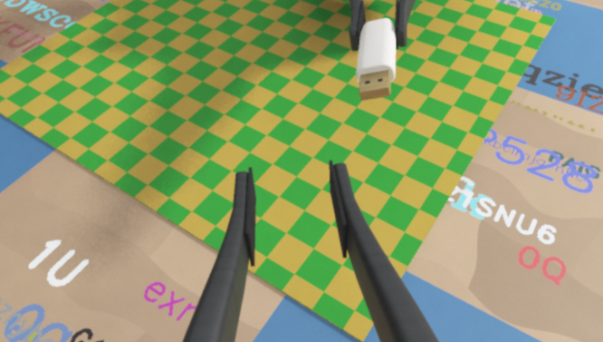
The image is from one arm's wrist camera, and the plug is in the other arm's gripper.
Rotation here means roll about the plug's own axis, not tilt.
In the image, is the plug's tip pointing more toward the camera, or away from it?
toward

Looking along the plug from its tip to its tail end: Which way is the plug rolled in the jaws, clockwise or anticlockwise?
anticlockwise

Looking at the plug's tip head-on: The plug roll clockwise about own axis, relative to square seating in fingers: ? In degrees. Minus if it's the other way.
-7

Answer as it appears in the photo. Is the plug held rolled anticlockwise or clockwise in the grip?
anticlockwise
